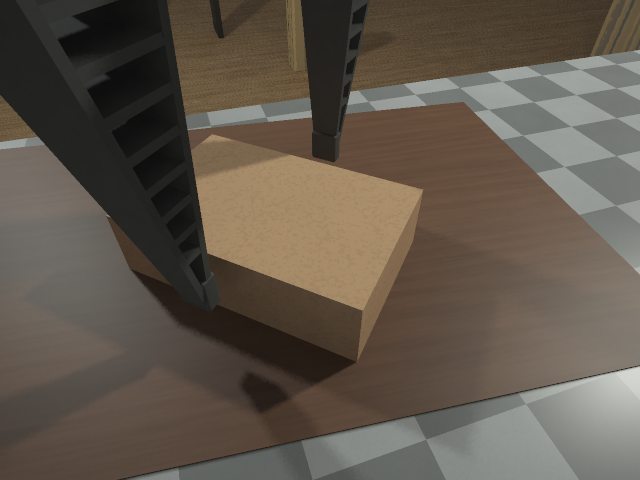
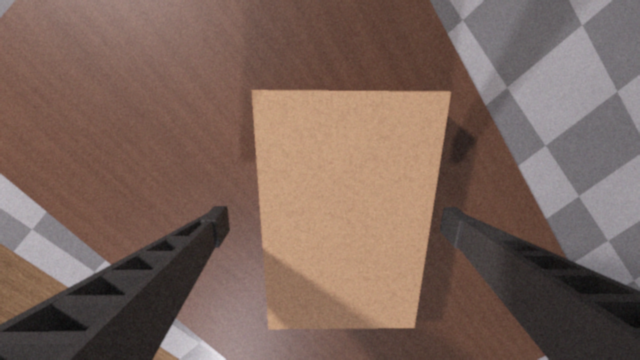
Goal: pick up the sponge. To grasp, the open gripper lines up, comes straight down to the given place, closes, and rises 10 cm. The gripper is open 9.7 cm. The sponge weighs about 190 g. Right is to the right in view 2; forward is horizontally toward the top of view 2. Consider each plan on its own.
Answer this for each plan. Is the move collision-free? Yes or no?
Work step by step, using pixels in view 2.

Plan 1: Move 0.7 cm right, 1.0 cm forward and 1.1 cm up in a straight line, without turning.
Path of the gripper's tip: (336, 218) to (357, 208)
Height above the table: 2.1 cm to 3.2 cm
Nothing is in the way.
Answer: Yes

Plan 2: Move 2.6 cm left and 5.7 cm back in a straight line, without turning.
Path of the gripper's tip: (336, 218) to (285, 317)
Height above the table: 2.1 cm to 2.1 cm
After 2.4 cm, a finger hits the sponge at (421, 282).
Answer: No

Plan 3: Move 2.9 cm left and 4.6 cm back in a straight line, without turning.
Path of the gripper's tip: (336, 218) to (276, 300)
Height above the table: 2.1 cm to 2.1 cm
After 1.9 cm, a finger hits the sponge at (422, 272).
Answer: No

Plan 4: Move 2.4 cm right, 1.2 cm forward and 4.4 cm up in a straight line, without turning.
Path of the gripper's tip: (336, 218) to (433, 249)
Height above the table: 2.1 cm to 6.5 cm
Nothing is in the way.
Answer: Yes
